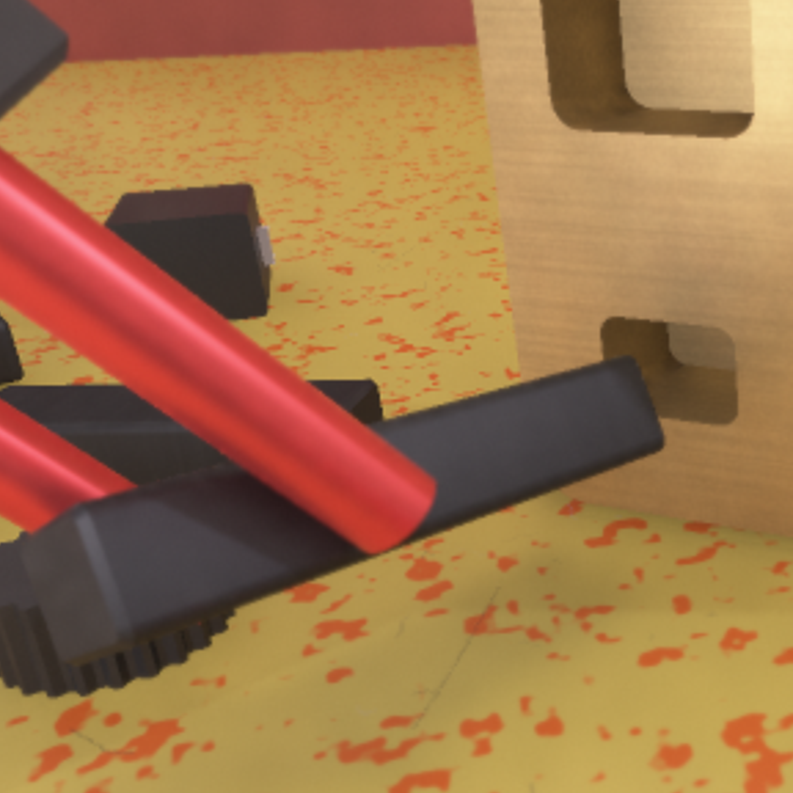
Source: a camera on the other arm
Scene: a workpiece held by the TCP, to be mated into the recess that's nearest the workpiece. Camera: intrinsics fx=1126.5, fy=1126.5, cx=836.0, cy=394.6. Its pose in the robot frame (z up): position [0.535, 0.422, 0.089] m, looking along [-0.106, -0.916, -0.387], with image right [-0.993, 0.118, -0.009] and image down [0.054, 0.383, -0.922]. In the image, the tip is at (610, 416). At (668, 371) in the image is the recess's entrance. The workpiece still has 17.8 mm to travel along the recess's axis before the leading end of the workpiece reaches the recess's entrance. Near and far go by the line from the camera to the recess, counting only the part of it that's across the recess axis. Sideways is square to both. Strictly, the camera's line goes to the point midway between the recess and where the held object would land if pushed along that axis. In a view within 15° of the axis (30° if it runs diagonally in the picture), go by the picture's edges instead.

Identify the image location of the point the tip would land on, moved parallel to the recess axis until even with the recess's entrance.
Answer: (668, 371)
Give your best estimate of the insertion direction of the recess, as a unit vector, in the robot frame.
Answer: [-0.43, -0.90, 0.00]
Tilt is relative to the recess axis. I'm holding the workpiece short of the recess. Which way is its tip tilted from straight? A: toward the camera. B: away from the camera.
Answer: A
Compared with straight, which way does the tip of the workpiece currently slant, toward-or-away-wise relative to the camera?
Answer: Toward the camera
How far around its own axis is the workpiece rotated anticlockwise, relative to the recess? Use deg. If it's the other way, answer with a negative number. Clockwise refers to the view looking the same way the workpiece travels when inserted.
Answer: 28
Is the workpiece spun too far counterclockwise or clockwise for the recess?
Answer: Counterclockwise
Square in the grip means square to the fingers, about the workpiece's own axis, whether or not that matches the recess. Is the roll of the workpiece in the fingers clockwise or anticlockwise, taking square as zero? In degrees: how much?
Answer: clockwise, 1 deg
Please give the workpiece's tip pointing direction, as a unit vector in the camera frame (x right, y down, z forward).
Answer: [0.60, -0.23, 0.77]
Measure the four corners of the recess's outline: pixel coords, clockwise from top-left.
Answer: (598, 314), (734, 329), (739, 428), (607, 410)
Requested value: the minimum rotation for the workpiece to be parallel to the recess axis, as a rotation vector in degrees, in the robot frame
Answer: [-5, 2, 18]
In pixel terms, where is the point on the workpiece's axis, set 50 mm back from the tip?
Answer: (246, 533)
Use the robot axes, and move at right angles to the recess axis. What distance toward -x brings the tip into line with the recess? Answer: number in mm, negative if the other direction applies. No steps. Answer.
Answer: 0.0
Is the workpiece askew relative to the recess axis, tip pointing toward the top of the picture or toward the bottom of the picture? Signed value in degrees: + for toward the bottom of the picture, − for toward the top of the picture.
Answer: 16
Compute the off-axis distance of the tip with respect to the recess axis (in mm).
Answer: 0.0 mm
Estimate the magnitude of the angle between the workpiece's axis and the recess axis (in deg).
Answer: 19 deg
